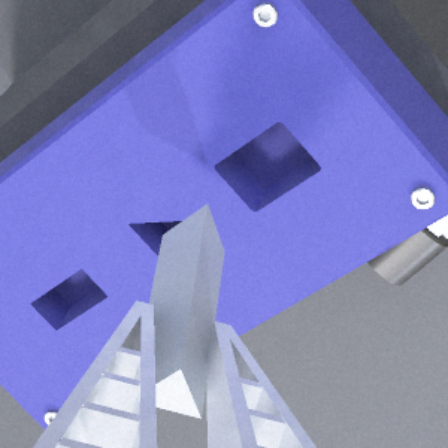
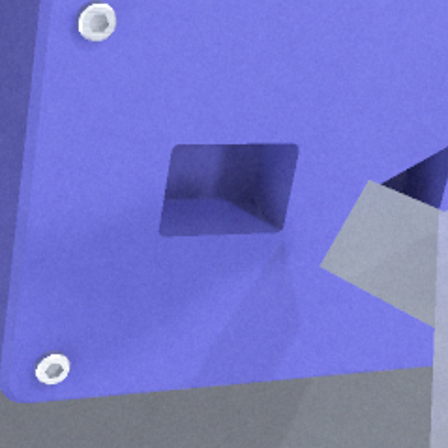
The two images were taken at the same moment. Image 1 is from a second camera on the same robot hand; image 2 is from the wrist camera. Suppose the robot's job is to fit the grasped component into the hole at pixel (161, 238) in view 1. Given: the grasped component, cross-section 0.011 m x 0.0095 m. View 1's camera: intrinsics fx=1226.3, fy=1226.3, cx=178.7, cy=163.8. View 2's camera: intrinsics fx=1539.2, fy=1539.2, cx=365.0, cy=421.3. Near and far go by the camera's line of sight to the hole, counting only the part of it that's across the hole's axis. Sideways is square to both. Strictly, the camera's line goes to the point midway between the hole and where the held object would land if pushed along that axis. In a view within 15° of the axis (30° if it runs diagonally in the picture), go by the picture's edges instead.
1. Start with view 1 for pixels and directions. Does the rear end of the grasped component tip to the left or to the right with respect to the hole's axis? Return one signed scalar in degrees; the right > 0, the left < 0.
12
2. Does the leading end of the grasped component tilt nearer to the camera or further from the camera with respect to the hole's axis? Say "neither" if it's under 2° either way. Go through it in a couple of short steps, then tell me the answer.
Leading end at [198, 230]
30 mm back along its center line: [175, 364]
If it were straight, that would be at [144, 336]
The difference has a component of 13.8 px further from the camera
At about 5.06 px/mm, that's 13.8 / 5.06 = 2.7 mm
Its rear end leans asin(2.7 / 30) = 5° that way, so its leading end points nearer to the camera
Answer: Nearer
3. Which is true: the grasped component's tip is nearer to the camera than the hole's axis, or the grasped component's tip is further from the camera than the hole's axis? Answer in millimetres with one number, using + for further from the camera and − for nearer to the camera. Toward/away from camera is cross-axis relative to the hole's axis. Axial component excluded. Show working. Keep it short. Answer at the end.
View 1: leading end at [198, 230], hole at [161, 238]
View 2: leading end at [364, 235], hole at [422, 186]
Let g be the gap along the axis, d the offset away from view 1's camera, and s the offset to the right in view 1
s ≈ 5.0 mm
In view 1 it looks -4.1 mm out along the axis: 0.6 g + 0.8 d - 0.01 s = -4.1
In view 2 it looks 8.4 mm across the axis (down is positive): -0.84 d - 0.54 s = 8.4
Solving: g = 10.9 mm, d = -13.2 mm
Answer: -13.2
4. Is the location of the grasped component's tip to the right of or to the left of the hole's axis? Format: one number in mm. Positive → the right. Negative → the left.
5.0
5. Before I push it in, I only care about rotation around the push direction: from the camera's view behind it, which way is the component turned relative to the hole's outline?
Counterclockwise
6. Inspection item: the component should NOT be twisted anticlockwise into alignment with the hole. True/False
True
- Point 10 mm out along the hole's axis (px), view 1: [145, 268]
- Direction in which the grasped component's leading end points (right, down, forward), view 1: [0.12, -0.63, 0.77]
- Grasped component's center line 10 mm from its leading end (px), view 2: [412, 258]
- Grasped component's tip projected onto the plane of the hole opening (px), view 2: [320, 193]
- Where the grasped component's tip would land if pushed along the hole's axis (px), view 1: [214, 198]
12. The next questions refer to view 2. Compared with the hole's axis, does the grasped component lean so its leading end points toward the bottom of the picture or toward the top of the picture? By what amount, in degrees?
10° down
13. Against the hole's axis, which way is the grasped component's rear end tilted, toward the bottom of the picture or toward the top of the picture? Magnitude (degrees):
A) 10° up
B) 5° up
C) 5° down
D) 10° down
A
